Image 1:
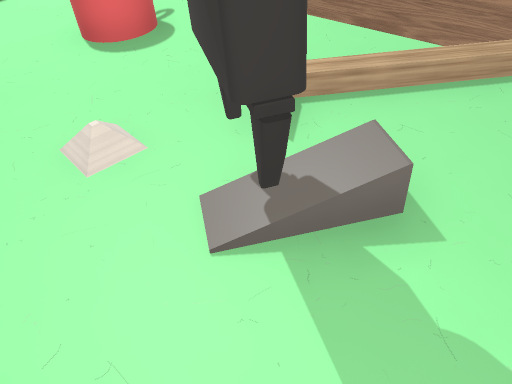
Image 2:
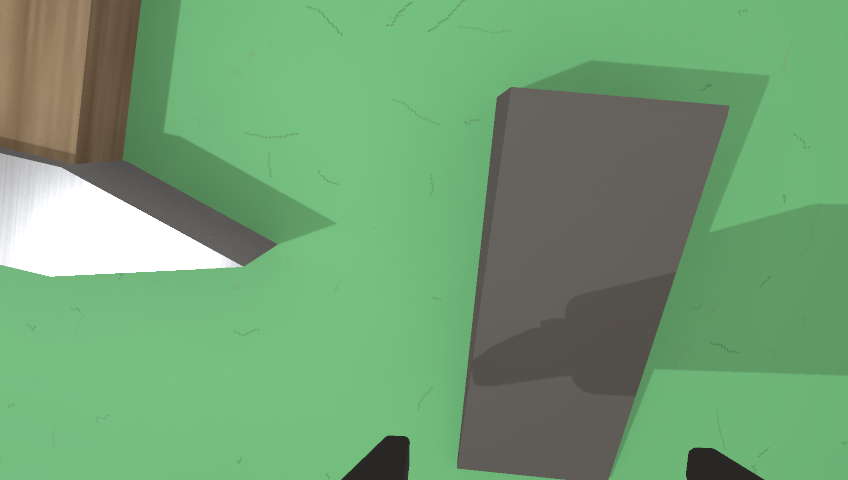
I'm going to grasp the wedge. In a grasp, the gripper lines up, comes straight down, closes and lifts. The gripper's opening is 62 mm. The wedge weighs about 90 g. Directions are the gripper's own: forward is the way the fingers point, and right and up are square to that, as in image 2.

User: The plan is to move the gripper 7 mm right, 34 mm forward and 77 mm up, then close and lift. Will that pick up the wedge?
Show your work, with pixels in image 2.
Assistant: Open fingertips: (447, 112) and (688, 116)
Their height above the table: 9 mm
Way in: clear.
The fingers overlap it by 26 mm from their tips.
Width at the pads: 45 mm
Once gripped, the pads press on it head-on.
Weight: about 90 g
Center of mass: (570, 256), 39 mm horizontally from the middle of where it's gripped
The pads can hold that.
Answer: Yes

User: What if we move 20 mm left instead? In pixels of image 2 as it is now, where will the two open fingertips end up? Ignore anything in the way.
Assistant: (322, 449) and (597, 460)

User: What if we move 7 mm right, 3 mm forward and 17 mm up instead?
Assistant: (442, 378) and (720, 387)
